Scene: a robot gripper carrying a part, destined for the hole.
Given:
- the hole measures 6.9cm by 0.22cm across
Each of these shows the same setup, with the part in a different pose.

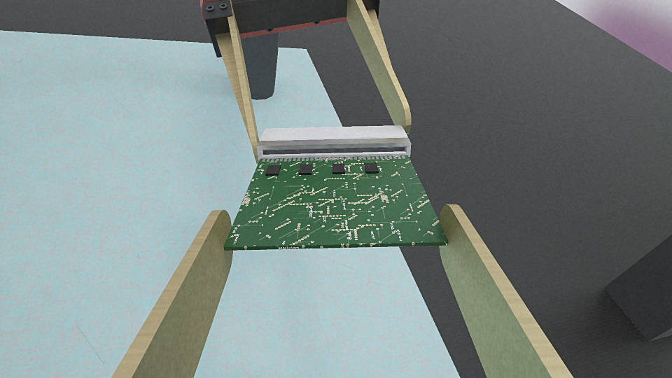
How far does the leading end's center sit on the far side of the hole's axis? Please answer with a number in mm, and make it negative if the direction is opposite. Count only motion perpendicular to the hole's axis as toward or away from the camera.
0.0
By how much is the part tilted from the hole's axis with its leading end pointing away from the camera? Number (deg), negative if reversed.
0
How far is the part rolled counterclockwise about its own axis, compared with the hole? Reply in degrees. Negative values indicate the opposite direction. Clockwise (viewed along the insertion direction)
0

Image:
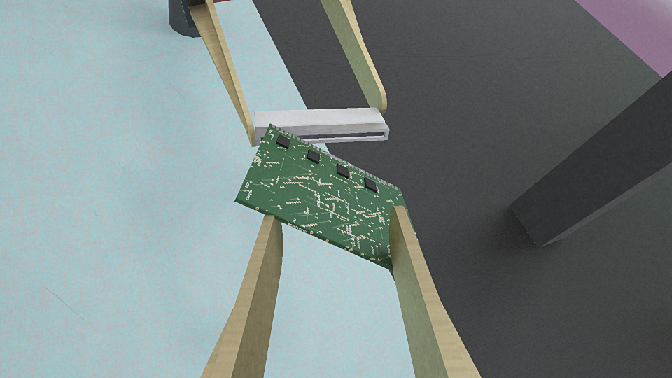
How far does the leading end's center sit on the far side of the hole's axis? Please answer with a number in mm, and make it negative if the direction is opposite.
-9.5
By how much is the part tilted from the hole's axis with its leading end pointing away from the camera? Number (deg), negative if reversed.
+13
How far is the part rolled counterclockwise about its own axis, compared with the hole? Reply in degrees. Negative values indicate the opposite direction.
-27

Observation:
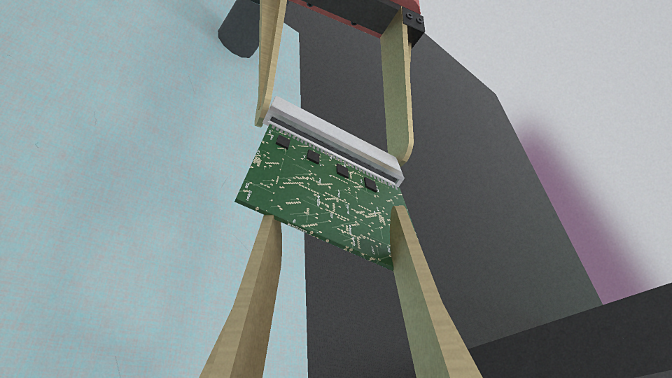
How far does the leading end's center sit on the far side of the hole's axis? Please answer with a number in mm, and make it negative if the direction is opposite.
0.0
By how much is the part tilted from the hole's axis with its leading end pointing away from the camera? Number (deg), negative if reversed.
0
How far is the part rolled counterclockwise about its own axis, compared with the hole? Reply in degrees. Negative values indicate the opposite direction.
0

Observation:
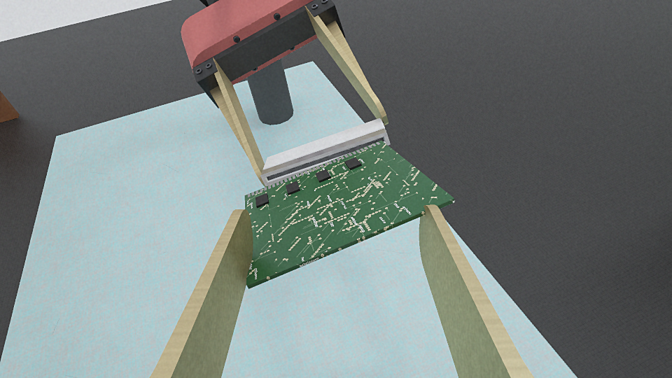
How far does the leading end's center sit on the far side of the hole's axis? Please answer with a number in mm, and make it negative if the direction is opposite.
-9.4
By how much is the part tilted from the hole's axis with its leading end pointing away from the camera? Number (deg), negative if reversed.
+6
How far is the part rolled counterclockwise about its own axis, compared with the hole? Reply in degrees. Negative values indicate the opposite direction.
-2

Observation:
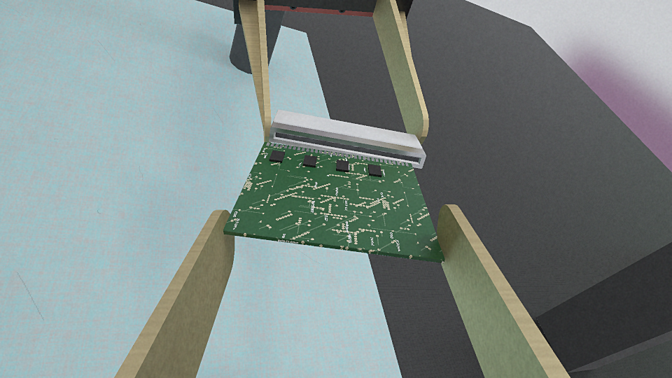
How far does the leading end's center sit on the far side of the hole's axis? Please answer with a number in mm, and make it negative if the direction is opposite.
+0.7
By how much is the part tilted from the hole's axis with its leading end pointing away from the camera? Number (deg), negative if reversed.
-1
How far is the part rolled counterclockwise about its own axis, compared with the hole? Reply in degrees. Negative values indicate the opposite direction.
+2
